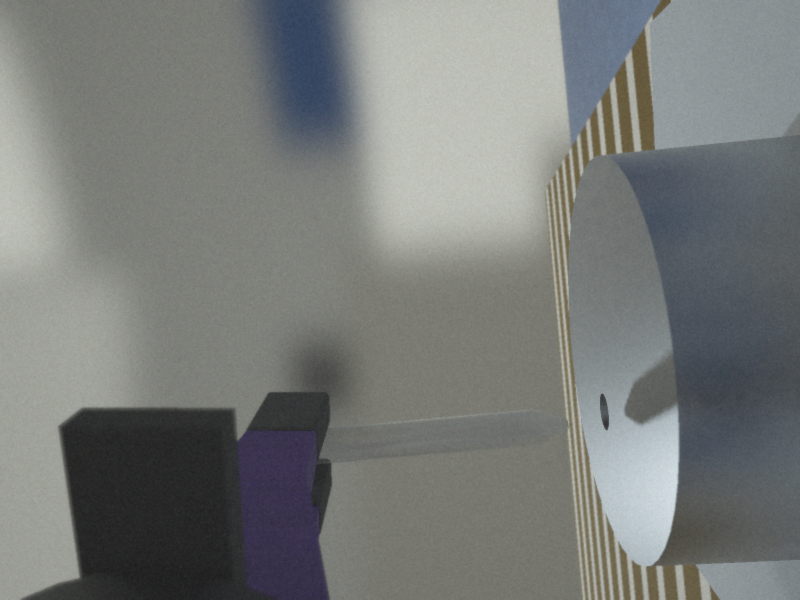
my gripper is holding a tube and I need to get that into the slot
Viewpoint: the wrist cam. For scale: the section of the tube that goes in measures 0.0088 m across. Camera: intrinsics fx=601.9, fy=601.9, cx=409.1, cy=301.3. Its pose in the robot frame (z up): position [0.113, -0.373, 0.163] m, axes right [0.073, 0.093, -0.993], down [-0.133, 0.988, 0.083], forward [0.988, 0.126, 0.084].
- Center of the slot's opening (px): [604, 411]
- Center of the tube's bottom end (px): [567, 424]
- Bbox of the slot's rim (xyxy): [599, 393, 609, 430]
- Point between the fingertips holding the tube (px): [300, 440]
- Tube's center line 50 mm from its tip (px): [369, 441]
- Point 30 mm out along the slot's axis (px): [487, 419]
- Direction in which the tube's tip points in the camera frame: [0.99, -0.11, -0.11]
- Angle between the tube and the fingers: 95°
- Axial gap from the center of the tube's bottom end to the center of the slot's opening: 11 mm
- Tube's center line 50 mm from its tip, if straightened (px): [368, 437]
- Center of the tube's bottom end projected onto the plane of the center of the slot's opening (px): [611, 421]

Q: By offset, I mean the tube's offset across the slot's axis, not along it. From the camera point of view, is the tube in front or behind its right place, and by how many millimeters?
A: In front, 7 mm

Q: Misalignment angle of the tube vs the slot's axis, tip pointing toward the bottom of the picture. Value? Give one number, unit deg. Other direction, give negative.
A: -1

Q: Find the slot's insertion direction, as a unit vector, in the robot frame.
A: [0.00, 0.00, -1.00]

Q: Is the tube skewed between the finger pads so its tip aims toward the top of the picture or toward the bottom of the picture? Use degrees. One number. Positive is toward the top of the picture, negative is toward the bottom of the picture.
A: 8

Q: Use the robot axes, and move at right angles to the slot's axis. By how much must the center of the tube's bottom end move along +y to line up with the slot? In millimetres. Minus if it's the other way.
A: 0

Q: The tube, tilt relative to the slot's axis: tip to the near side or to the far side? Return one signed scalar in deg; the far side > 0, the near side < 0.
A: -2

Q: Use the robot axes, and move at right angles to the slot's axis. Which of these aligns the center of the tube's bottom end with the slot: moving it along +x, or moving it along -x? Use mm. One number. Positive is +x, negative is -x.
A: 7
